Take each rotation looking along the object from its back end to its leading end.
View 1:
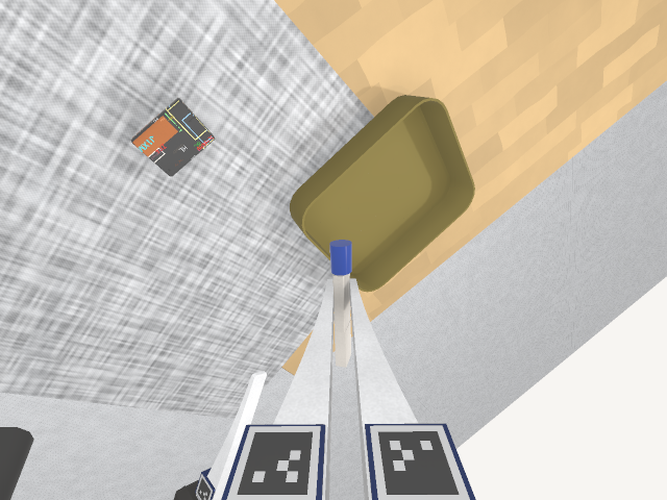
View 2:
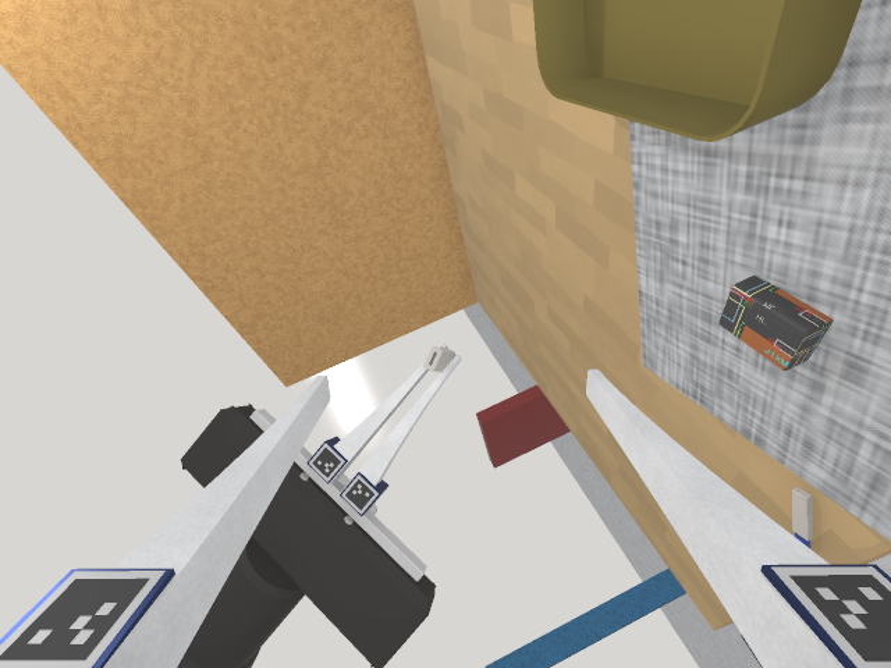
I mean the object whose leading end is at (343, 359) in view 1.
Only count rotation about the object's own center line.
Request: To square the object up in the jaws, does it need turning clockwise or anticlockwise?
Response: Anticlockwise
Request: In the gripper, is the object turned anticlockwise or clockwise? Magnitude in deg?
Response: 15° clockwise
